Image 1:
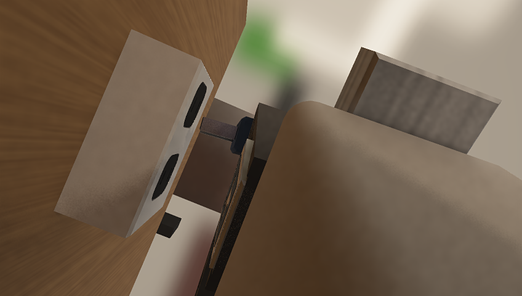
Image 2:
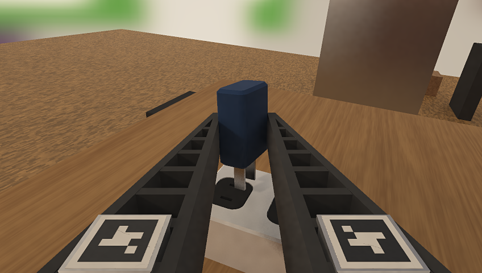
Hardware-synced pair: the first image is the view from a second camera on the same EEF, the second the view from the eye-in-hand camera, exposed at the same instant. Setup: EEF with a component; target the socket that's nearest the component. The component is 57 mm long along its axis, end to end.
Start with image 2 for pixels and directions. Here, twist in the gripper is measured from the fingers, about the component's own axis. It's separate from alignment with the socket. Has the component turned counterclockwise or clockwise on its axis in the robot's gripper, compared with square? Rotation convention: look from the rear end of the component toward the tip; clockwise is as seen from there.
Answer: Clockwise
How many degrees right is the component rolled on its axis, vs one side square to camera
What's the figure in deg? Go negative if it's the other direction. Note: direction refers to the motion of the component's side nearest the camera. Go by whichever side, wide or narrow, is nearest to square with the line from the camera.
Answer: -28
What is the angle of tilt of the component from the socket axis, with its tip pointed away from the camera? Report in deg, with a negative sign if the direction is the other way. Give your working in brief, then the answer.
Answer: If it were straight, the component would be seen about 54° from end-on
It's seen about 60° from end-on
Its rear end leans 60 - 54 = 6° away from the camera, so its tip points towards the camera
So: -6
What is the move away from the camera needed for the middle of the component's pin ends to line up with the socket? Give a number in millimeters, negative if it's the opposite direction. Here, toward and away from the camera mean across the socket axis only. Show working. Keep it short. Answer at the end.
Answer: Image 2: tip at [245, 184], socket at [230, 192]
Image 1: tip at [201, 125], socket at [195, 106]
Let g be the gap along the axis, d the offset away from image 2's camera, and s the offset to the right in image 2
s ≈ 8.1 mm
In image 2 it looks 4.8 mm out along the axis: 0.79 g + 0.62 d - 0.02 s = 4.8
In image 1 it looks 5.7 mm out along the axis: 0.99 g + 0.15 d + 0.05 s = 5.7
Solving: g = 5.1 mm, d = 1.5 mm
So: -1.5
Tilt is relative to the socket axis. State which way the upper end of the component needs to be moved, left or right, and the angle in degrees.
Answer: Right, 5 degrees
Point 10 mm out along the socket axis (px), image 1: [215, 114]
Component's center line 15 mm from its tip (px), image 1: [231, 133]
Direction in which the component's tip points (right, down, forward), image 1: [-0.95, -0.28, -0.15]
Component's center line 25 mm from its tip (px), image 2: [244, 143]
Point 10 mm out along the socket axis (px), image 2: [231, 177]
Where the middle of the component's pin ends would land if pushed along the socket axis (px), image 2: [244, 191]
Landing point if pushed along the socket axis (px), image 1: [191, 120]
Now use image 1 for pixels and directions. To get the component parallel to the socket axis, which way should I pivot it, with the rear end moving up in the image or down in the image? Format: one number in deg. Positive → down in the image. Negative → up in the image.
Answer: 7
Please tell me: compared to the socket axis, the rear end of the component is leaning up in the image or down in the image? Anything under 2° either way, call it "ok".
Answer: Up
